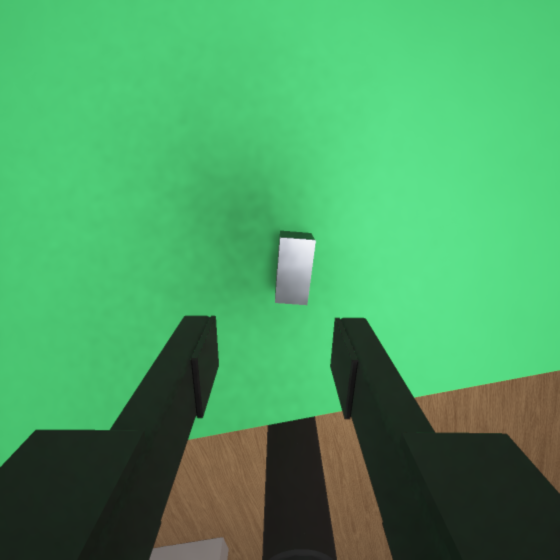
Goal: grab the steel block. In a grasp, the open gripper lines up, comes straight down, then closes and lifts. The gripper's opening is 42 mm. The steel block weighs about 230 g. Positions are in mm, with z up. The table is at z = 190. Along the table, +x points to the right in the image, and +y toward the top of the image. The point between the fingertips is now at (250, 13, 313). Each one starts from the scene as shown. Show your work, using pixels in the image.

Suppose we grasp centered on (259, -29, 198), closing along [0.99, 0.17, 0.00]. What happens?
Open fingertips: (261, 312) and (313, 303)
Their height above the table: 8 mm
Way in: clear.
The fingers overlap it by 18 mm from their tips.
They meet a corner or a slope.
That's too steep for friction to hold.
Answer: It slips out as the fingers close.

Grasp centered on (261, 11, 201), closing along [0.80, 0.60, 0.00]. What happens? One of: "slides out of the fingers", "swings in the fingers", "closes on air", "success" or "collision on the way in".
Open fingertips: (268, 277) and (314, 244)
Their height above the table: 11 mm
Way in: a finger hits the steel block at (310, 240).
Answer: collision on the way in

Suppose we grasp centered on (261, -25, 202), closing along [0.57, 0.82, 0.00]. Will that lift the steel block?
Open fingertips: (274, 325) and (305, 284)
Their height above the table: 12 mm
Way in: a finger hits the steel block at (296, 282).
Answer: No.

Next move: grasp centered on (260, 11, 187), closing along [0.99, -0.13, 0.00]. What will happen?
Open fingertips: (262, 252) and (316, 259)
Their height above the table: -3 mm
Way in: a finger hits the table at (319, 247).
Answer: A finger hits the table on the way in.

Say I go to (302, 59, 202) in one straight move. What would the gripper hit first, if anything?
Path of the gripper's tip: (275, 341) to (352, 192)
Height above the table: 123 mm to 12 mm
Nothing is in the way.
Answer: Nothing
